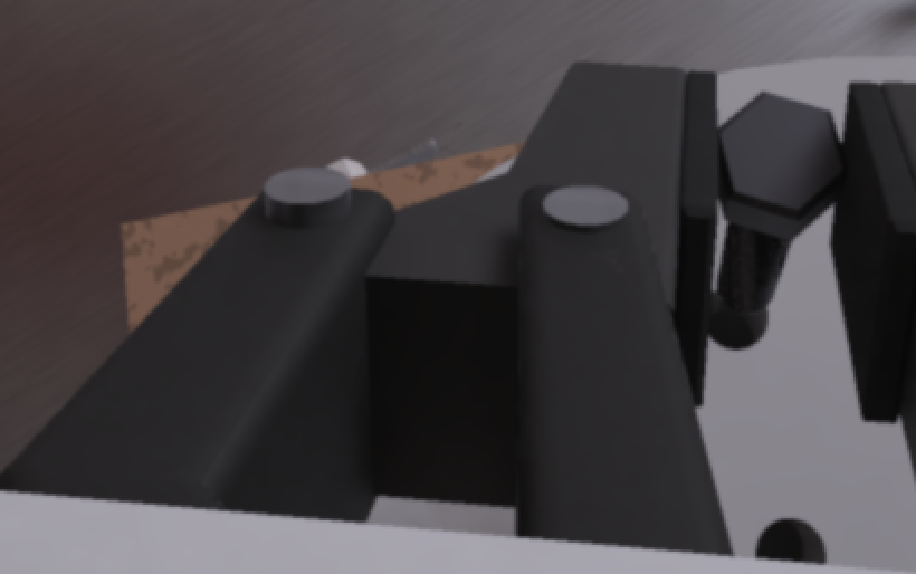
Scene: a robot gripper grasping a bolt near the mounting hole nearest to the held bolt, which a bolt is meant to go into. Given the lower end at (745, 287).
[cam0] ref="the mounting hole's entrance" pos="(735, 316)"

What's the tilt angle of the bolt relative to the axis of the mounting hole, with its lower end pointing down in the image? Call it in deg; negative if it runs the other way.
+7.1
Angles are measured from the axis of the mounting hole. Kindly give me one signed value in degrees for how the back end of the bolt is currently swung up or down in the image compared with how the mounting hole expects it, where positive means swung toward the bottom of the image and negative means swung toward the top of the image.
-7.1°
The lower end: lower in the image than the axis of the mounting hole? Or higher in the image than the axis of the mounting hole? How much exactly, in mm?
1.2 mm higher
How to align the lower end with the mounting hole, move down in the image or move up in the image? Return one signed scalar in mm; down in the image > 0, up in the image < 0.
+1.2
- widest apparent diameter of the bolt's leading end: 59 px
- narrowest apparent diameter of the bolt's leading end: 55 px
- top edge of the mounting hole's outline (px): (734, 283)
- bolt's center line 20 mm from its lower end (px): (763, 219)
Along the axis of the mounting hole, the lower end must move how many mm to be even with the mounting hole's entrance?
Can't tell exactly from nearly end-on: about 0 to 14 mm. A look from the side would help.
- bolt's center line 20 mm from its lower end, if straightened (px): (761, 247)
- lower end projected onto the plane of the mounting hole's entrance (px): (738, 305)
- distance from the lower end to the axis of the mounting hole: 1.3 mm
